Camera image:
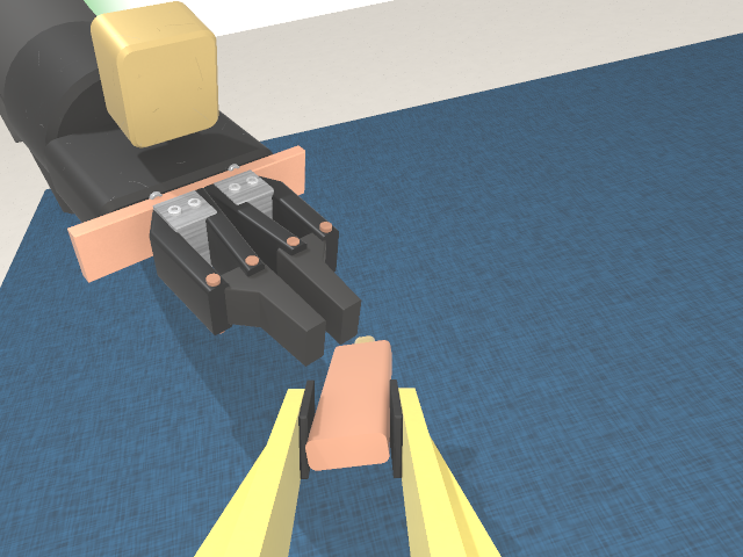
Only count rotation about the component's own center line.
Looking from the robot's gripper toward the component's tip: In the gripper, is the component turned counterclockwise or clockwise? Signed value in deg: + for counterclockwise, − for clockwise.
+9
